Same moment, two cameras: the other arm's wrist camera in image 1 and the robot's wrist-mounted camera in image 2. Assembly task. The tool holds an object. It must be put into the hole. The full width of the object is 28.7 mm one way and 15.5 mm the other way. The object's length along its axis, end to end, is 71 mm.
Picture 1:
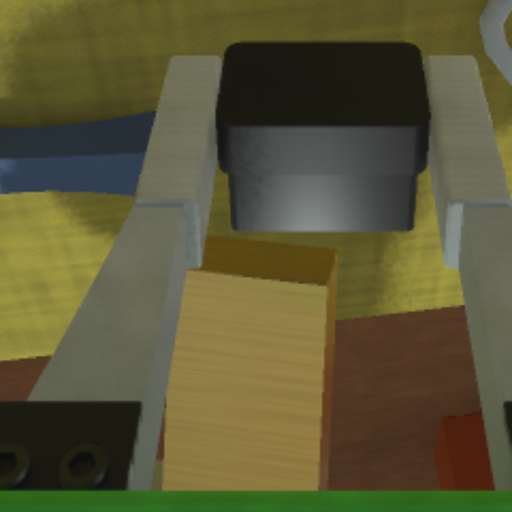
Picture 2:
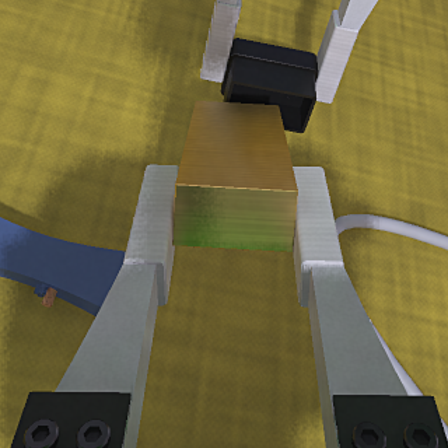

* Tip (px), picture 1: (257, 257)
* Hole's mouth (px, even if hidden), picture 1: (322, 189)
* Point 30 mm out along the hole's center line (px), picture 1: (322, 302)
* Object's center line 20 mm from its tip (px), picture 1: (253, 362)
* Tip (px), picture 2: (235, 124)
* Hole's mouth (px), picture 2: (268, 108)
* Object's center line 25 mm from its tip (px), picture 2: (235, 149)
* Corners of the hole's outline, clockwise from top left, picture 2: (233, 83), (313, 99), (301, 131), (225, 116)
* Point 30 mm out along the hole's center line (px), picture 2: (268, 168)
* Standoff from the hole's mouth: 14.6 mm
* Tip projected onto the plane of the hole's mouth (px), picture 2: (237, 96)
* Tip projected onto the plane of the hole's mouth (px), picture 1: (255, 200)

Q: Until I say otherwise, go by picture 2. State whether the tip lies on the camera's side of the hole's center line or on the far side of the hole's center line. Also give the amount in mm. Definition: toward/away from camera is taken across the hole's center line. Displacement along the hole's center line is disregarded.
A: 4.8 mm to the camera's side

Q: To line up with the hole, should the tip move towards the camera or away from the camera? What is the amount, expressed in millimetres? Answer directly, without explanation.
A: 4.8 mm away

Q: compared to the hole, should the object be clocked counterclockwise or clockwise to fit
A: clockwise

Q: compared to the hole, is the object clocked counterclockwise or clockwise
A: counterclockwise

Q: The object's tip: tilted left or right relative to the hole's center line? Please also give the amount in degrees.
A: 2° left

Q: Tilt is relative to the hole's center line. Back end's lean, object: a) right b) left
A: a

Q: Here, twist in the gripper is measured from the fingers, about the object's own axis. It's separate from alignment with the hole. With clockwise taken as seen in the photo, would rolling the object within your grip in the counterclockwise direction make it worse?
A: No

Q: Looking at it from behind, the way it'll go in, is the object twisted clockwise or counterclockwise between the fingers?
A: clockwise

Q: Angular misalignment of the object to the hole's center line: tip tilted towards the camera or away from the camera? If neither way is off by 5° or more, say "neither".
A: Away

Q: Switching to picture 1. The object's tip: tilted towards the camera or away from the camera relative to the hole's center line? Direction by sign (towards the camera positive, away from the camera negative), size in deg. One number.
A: -25

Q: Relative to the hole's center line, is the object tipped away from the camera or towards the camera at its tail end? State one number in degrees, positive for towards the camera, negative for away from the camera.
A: 25
